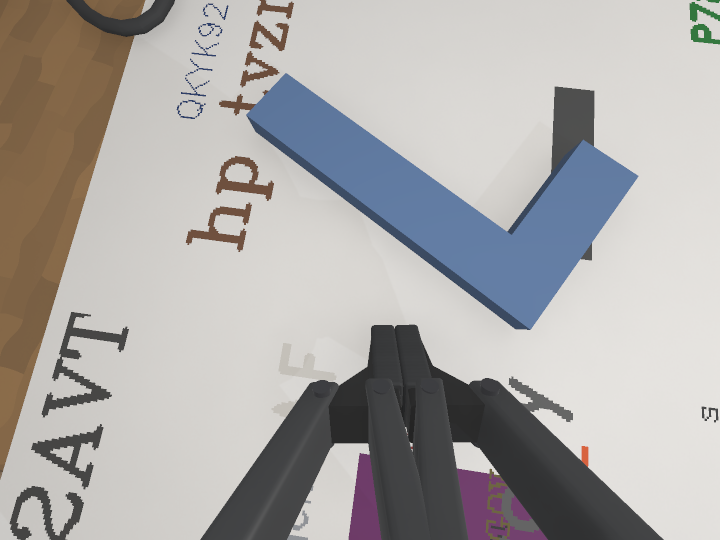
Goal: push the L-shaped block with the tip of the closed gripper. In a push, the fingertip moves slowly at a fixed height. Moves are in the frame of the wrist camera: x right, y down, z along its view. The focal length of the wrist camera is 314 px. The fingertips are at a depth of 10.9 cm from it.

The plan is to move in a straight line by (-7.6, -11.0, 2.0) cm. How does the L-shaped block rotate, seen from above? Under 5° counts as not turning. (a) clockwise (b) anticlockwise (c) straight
c
